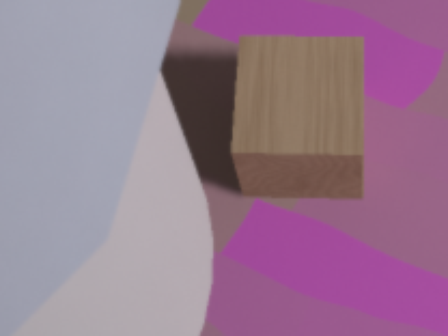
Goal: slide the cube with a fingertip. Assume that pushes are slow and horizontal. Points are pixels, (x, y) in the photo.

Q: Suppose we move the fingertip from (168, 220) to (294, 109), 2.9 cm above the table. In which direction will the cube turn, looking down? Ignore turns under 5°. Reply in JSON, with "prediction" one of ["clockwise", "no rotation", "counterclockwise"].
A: {"prediction": "no rotation"}
